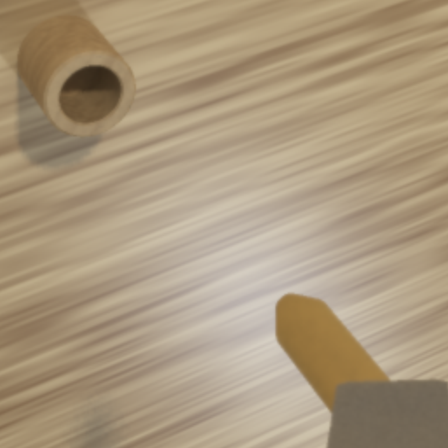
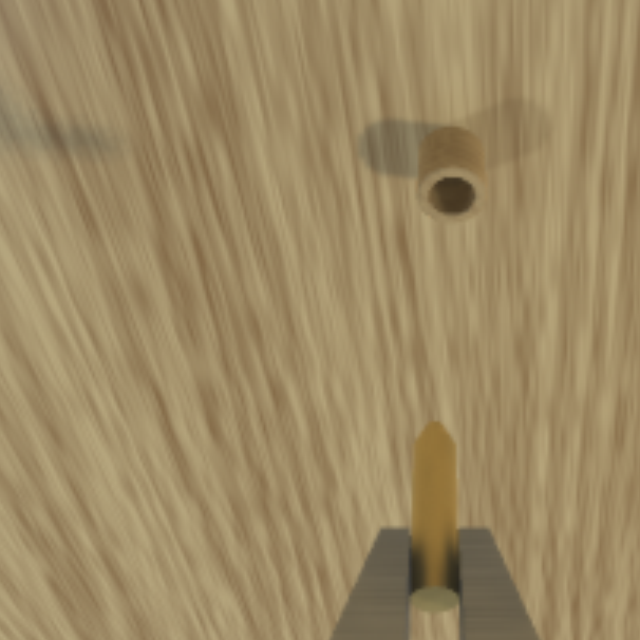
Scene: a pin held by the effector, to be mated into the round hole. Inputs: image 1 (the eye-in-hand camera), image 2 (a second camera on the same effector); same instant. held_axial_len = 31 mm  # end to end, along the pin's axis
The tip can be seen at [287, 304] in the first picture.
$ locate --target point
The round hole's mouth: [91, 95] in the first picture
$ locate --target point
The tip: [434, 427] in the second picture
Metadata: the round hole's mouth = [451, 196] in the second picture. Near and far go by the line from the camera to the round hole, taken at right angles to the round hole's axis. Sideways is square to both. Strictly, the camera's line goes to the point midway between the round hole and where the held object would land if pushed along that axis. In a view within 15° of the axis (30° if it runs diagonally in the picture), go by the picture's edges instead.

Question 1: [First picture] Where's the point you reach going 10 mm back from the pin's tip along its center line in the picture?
[327, 354]
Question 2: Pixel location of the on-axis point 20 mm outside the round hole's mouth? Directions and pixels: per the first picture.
[139, 159]
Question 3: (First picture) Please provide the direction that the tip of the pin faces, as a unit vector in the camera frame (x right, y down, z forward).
[-0.50, -0.37, 0.78]
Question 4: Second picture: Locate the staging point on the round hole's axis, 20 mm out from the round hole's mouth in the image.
[453, 265]
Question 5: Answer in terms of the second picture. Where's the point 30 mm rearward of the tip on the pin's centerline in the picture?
[434, 593]
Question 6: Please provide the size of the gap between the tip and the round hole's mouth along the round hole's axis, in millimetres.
53.3 mm
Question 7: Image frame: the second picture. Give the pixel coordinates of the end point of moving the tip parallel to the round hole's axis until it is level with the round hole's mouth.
[434, 218]
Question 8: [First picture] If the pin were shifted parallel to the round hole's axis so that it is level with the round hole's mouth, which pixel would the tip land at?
[129, 106]
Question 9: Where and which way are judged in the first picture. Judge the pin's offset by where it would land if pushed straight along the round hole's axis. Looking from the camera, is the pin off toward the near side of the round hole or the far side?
Far side
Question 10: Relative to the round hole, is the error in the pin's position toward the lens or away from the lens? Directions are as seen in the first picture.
Away from the lens
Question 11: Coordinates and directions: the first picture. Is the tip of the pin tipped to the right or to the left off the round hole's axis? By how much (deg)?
0°
